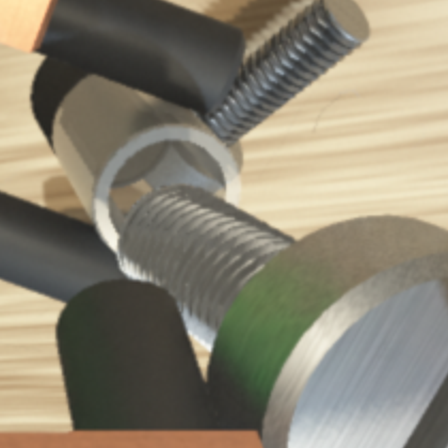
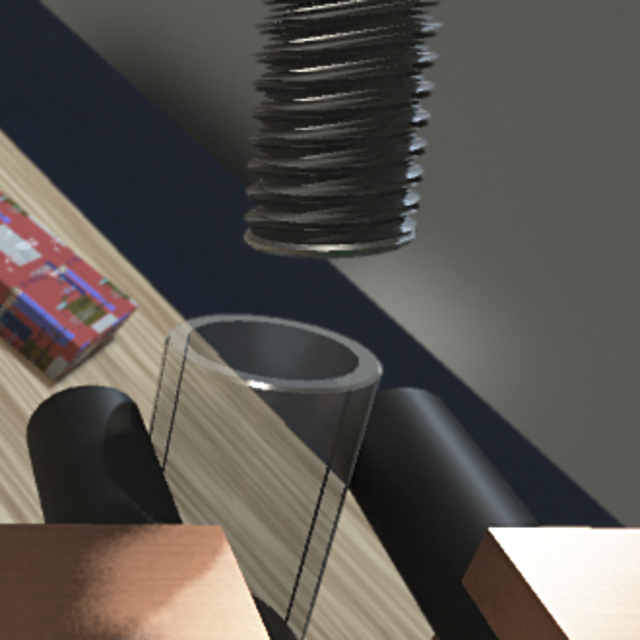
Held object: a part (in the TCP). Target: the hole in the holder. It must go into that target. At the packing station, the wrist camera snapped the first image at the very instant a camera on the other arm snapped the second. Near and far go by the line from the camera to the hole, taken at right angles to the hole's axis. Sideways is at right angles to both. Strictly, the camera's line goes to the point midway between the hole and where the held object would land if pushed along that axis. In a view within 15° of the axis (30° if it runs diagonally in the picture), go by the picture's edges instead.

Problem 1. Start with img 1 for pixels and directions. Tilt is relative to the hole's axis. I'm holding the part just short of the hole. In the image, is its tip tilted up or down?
Down
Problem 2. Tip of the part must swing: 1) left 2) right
2
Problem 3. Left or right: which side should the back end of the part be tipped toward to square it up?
Left
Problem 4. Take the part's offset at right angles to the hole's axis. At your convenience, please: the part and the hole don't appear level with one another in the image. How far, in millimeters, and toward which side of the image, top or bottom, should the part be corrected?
Toward the top, 1.6 mm
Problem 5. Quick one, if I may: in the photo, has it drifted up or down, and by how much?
Down, 1.6 mm
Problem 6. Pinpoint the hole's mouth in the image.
(166, 198)
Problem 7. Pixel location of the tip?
(170, 238)
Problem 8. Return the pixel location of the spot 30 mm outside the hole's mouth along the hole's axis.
(228, 277)
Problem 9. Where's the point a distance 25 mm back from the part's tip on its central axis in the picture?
(248, 293)
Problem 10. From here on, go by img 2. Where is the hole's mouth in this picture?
(271, 348)
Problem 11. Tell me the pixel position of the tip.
(326, 240)
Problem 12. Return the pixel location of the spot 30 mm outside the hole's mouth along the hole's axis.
(341, 47)
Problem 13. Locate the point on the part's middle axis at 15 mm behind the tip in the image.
(340, 81)
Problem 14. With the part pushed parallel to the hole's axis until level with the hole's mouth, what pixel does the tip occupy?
(298, 355)
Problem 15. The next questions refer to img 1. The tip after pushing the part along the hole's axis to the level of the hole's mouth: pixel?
(149, 208)
